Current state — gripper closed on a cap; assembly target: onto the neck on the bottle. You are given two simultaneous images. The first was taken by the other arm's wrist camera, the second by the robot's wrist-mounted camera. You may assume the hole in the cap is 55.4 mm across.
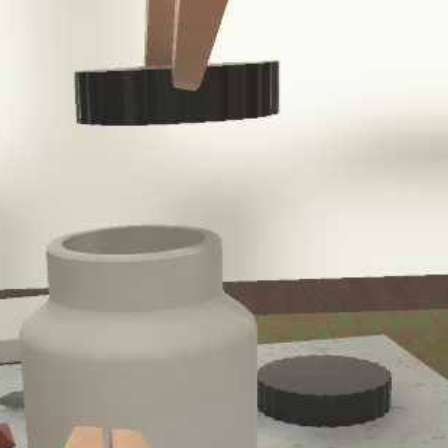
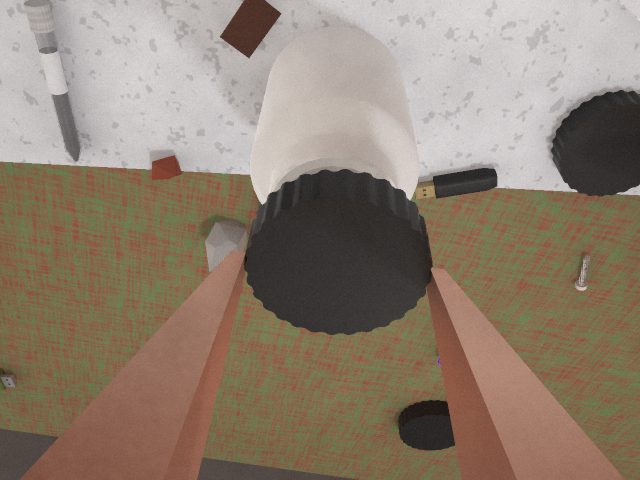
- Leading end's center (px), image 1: [176, 117]
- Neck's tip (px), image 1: [133, 239]
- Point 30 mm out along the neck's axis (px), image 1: [129, 140]
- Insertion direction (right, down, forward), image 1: [0.06, 0.95, 0.31]
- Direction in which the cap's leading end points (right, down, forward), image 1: [0.05, 0.95, 0.30]
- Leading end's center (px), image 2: [338, 243]
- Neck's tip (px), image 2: [333, 212]
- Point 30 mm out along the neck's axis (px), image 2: [332, 263]
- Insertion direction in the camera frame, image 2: [0.03, -0.65, 0.76]
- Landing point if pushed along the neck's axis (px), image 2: [338, 183]
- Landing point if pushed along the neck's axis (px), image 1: [180, 237]
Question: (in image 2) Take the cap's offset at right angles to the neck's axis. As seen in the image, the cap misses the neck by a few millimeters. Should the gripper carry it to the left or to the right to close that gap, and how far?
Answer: To the left, 1.8 mm
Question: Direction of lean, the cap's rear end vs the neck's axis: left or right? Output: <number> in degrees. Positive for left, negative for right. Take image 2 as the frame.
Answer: 1
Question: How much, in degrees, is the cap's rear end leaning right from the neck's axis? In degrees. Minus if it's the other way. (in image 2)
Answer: -1
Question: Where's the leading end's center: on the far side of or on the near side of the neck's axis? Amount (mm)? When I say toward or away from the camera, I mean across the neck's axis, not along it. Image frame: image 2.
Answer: Near side, 14.2 mm
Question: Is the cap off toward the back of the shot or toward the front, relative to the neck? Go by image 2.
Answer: Toward the front
